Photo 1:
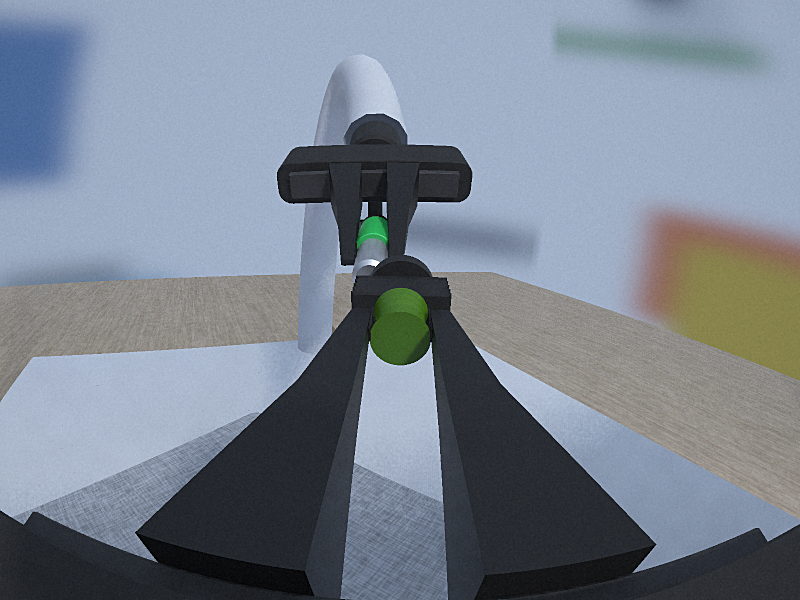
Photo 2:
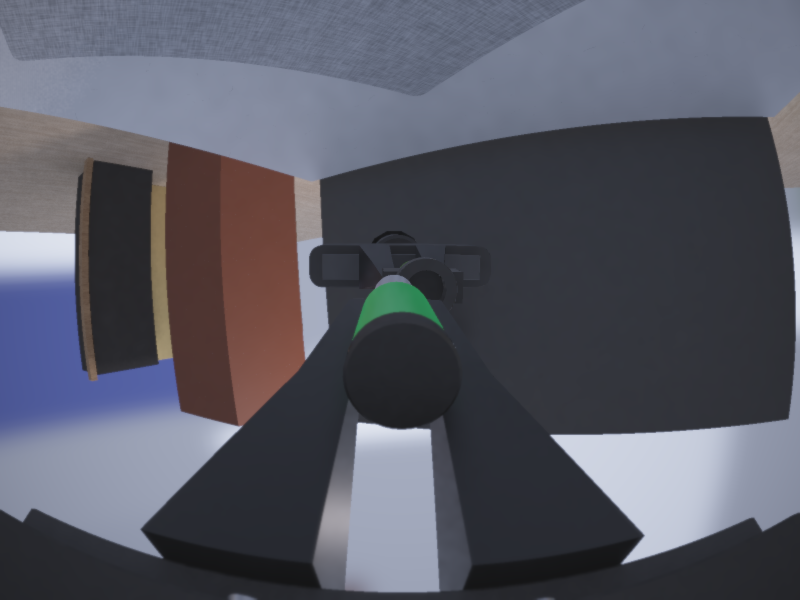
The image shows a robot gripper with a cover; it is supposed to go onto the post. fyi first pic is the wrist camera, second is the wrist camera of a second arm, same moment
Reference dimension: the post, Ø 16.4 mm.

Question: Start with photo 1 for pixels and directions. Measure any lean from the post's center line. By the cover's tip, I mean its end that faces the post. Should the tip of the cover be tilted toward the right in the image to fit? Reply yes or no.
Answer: no

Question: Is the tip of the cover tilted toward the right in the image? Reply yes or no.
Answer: yes

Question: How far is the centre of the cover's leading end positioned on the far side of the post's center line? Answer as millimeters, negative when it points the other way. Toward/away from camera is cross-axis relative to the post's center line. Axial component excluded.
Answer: 0

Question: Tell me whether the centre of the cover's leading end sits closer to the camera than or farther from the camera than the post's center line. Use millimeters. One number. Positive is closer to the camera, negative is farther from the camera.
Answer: 0
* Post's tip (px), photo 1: [369, 278]
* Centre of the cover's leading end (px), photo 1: [401, 285]
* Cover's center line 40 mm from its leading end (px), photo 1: [400, 329]
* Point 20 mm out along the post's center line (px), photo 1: [367, 295]
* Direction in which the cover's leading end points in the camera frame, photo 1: [0.01, -0.40, 0.92]
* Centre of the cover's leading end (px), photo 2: [426, 290]
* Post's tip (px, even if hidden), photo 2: [394, 294]
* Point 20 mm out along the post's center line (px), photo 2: [393, 287]
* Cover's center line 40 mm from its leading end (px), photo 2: [415, 279]
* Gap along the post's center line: 8 mm
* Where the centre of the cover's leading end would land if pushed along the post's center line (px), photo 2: [428, 293]
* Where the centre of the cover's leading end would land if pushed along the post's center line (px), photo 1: [400, 279]

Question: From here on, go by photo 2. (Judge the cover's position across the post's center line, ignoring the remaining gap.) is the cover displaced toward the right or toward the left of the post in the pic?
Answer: toward the right

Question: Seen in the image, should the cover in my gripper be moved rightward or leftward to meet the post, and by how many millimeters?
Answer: Leftward, 14 mm
